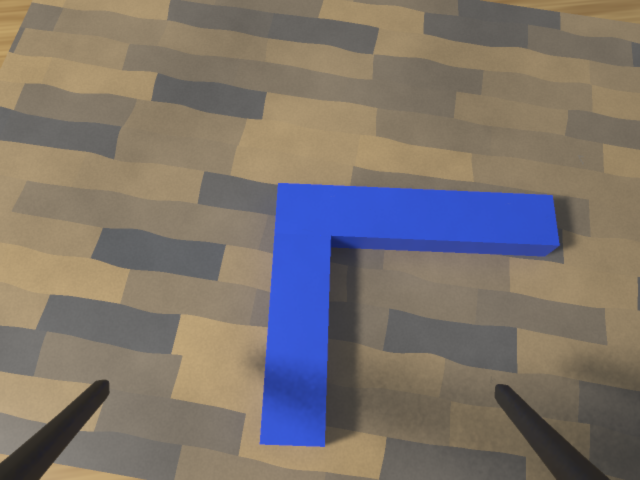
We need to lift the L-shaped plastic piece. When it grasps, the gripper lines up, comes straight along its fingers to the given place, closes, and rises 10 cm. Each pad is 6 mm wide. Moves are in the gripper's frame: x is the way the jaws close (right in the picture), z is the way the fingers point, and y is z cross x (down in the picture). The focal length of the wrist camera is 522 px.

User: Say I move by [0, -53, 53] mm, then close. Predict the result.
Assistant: The fingers miss it, and close on air.

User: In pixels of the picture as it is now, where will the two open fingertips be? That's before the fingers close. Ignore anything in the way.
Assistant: [159, 182] and [454, 188]

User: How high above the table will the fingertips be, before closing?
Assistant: 20 mm

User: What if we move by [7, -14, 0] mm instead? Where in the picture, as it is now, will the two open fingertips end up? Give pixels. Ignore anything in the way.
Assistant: [135, 338] and [525, 343]

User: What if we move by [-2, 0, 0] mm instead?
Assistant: [100, 387] and [486, 391]

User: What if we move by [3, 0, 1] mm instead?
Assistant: [121, 385] and [502, 389]

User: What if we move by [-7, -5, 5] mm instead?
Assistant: [88, 361] and [464, 365]

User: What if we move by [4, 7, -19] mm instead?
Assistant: [97, 452] and [537, 455]

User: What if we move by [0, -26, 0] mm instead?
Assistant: [105, 295] and [501, 301]
